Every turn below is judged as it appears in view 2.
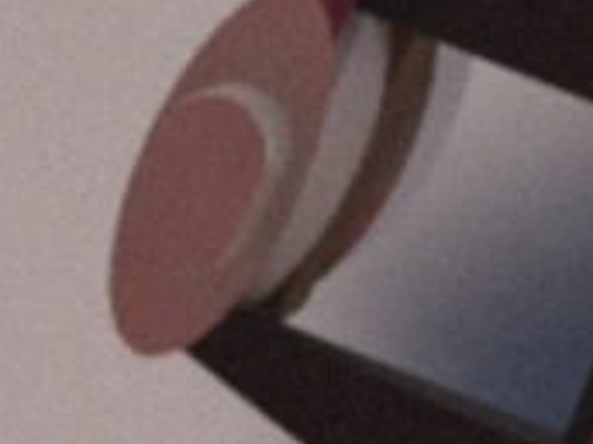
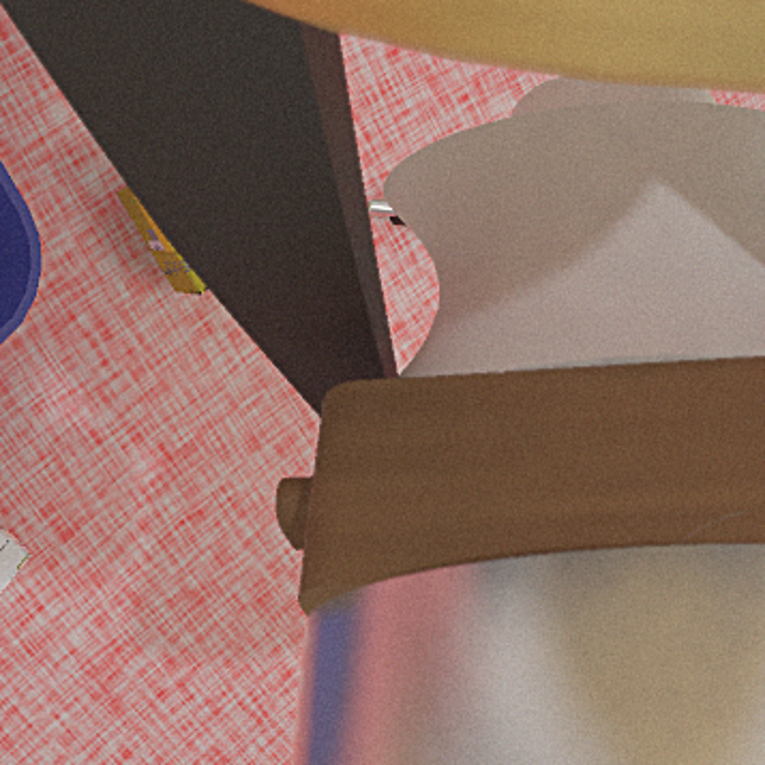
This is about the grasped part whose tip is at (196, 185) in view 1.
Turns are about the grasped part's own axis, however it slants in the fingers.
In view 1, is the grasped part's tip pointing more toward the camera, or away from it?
toward
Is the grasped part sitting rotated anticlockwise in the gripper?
yes
